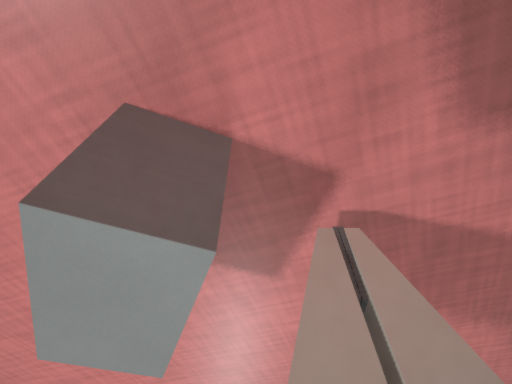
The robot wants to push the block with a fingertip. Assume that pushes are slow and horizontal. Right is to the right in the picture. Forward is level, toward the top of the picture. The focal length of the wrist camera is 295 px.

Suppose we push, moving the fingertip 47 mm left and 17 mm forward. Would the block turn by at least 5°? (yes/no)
yes

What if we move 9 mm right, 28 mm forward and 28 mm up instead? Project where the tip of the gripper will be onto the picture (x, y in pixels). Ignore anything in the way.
[432, 243]
